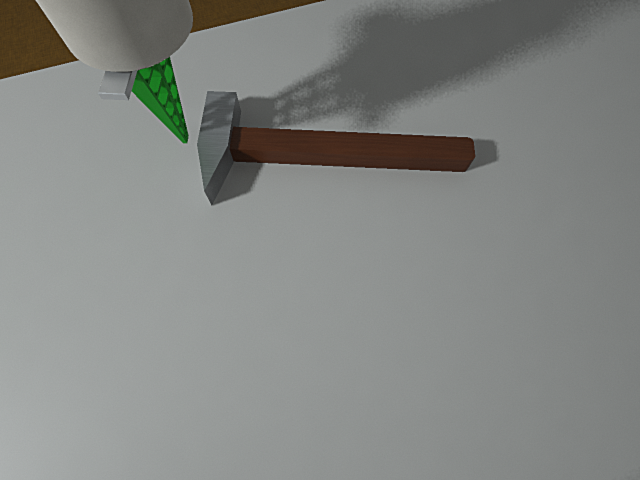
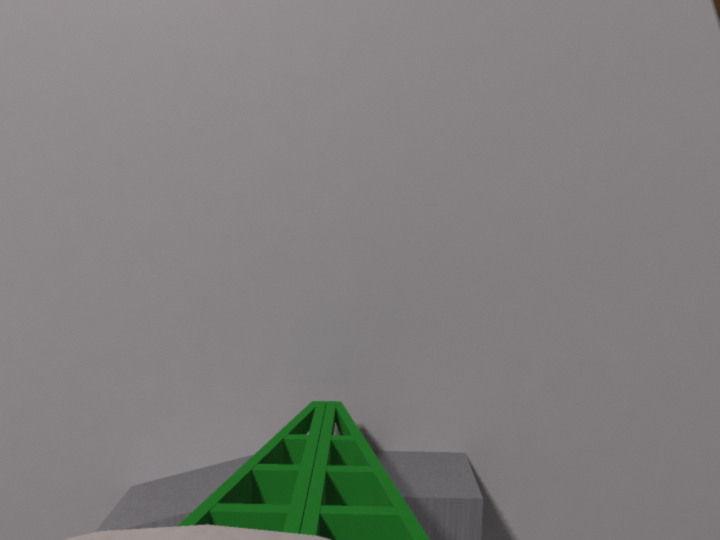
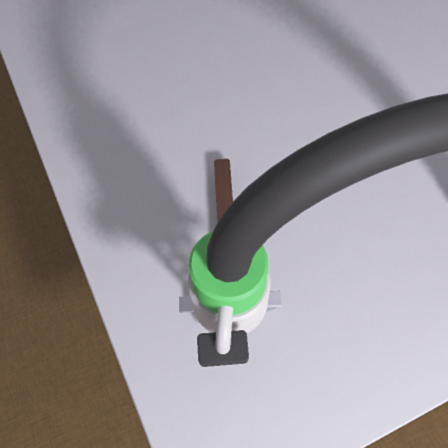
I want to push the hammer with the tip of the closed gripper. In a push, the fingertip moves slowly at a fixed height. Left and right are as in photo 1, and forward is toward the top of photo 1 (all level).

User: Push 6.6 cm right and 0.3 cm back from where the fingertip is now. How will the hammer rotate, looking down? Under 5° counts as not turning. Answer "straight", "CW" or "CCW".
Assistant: straight
